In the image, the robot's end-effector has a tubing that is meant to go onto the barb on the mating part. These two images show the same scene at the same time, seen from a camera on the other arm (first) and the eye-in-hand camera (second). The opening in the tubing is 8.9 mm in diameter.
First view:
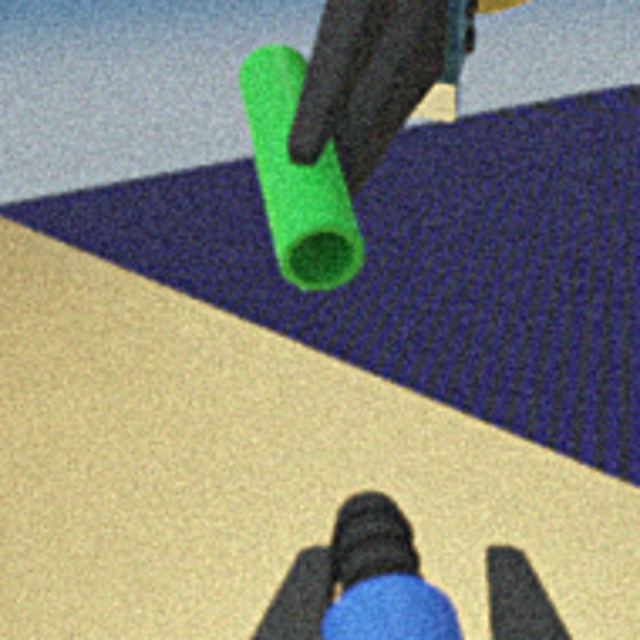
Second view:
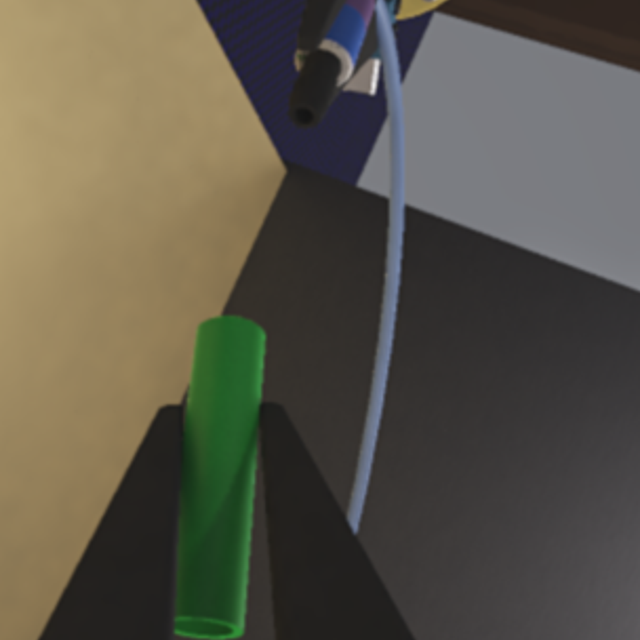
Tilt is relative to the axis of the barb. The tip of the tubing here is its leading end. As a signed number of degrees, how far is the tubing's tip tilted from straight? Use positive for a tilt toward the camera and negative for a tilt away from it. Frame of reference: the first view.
-13°

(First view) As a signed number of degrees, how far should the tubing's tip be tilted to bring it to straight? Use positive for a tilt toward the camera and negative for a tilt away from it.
+13°

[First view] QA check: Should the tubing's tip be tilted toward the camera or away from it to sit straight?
The tip should be tilted 13° toward the camera.

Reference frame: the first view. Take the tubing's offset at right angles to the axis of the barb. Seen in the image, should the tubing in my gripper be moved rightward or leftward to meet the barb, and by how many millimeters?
Leftward, 1 mm

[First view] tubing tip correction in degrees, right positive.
-2

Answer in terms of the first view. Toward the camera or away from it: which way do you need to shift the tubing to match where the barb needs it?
Away

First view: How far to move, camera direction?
2 mm away from the camera.

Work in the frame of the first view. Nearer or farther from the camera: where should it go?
farther
